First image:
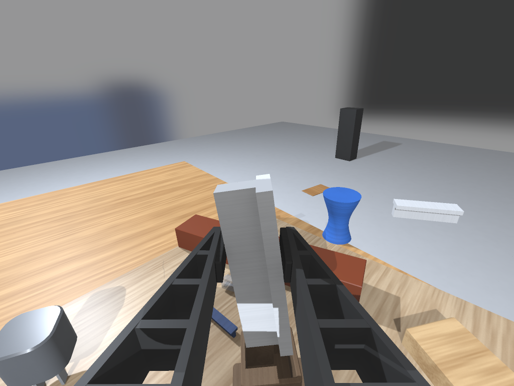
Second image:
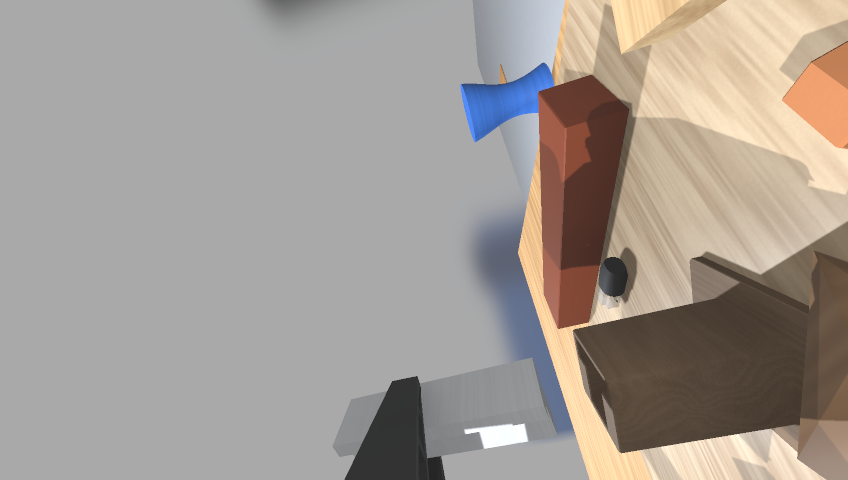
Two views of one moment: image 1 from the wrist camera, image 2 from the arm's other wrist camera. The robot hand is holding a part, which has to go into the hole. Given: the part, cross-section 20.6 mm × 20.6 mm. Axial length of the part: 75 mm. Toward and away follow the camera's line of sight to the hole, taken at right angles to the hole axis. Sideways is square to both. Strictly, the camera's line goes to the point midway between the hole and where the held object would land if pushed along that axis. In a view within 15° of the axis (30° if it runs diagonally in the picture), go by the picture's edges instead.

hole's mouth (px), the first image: (268, 353)
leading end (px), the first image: (268, 336)
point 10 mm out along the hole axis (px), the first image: (268, 340)
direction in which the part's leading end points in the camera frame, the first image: [0.14, 0.93, 0.33]
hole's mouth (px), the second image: (594, 386)
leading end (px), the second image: (546, 402)
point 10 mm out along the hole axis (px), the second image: (563, 392)
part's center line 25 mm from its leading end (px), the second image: (475, 416)
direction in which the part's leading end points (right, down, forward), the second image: [0.91, -0.32, -0.26]
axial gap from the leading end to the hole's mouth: 17 mm
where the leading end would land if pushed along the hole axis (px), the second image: (597, 392)
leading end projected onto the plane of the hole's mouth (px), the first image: (268, 358)
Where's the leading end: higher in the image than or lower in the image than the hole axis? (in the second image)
lower
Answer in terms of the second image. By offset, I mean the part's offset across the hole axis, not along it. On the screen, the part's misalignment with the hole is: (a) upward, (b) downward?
(b) downward
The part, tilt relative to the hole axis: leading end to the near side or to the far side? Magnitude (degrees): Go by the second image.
8 deg to the near side
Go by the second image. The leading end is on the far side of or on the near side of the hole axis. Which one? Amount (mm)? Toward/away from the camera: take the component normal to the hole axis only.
2 mm to the near side
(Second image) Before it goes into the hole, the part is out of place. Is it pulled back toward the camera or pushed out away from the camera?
Pulled back
